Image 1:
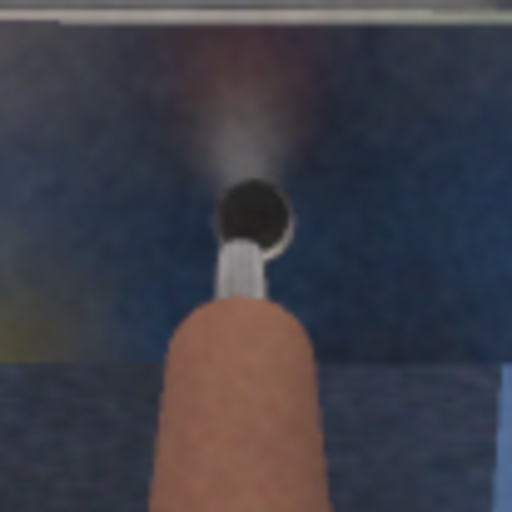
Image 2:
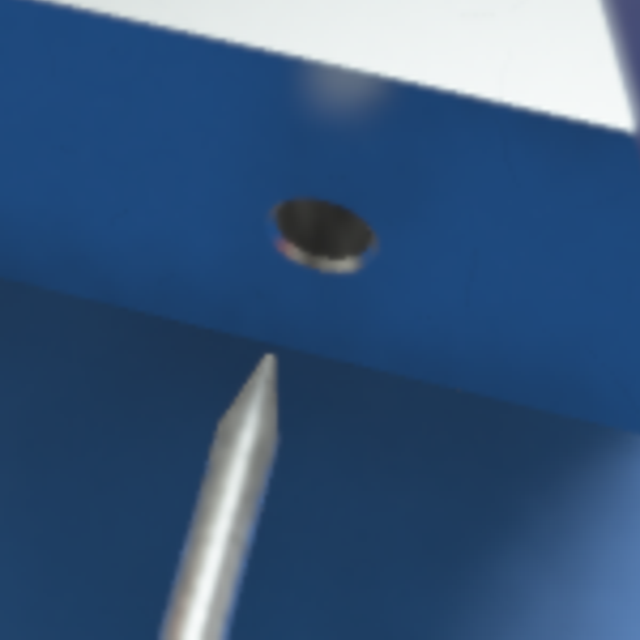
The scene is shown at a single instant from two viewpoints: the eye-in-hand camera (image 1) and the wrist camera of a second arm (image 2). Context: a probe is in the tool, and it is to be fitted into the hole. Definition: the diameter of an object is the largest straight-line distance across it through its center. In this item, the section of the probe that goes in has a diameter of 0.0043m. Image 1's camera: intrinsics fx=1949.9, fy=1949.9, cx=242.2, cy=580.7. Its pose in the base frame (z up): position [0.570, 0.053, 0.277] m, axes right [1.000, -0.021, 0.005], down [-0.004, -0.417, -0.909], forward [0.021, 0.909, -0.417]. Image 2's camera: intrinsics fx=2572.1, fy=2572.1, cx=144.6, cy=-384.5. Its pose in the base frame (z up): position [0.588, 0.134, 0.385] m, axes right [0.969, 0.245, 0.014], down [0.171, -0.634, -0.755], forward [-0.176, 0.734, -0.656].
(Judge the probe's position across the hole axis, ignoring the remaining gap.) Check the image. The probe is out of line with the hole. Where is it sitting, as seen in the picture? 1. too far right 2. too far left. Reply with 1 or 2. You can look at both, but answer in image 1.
2
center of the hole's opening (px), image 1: (253, 221)
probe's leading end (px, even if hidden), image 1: (240, 244)
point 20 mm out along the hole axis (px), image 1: (254, 275)
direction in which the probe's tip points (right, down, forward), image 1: [0.00, -0.42, 0.91]
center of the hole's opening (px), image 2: (321, 235)
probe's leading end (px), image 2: (270, 356)
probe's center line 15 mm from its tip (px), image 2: (216, 550)
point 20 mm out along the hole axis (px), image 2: (257, 476)
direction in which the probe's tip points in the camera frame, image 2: [0.27, -0.63, 0.73]
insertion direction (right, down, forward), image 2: [0.27, -0.63, 0.73]
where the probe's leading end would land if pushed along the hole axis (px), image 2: (305, 227)
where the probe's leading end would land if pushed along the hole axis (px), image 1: (241, 215)
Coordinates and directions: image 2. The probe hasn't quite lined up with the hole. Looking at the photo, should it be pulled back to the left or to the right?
It should be pulled back to the right.
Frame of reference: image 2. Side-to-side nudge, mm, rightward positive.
1.3 mm
